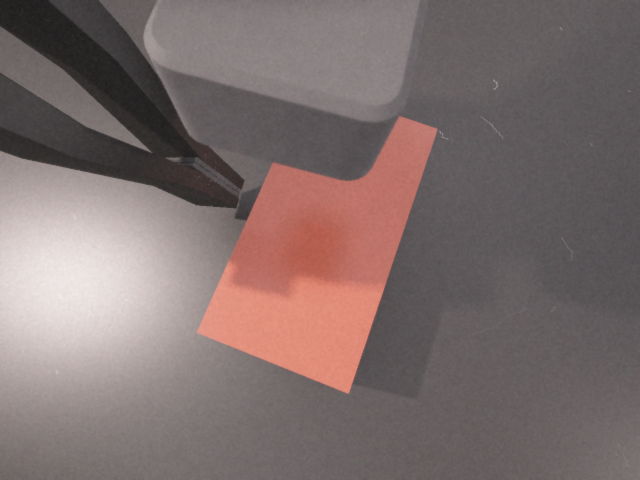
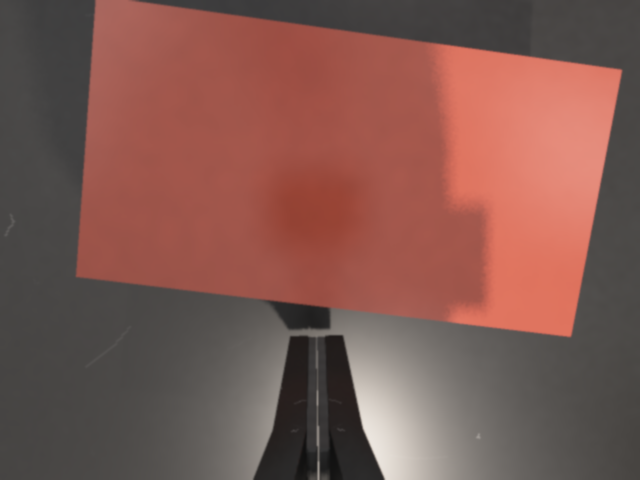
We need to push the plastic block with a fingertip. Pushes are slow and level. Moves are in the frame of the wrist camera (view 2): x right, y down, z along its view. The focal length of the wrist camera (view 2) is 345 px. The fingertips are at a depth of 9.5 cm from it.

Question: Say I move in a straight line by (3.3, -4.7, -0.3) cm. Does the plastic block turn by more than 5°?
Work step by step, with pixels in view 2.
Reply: The push goes from (317, 367) to (441, 195).
In view 2, it goes mostly up.
The center of mass is at (339, 181).
The push's line passes right of the center of mass.
Pushing up, right of the center of mass, turns it counterclockwise.
Answer: Yes.
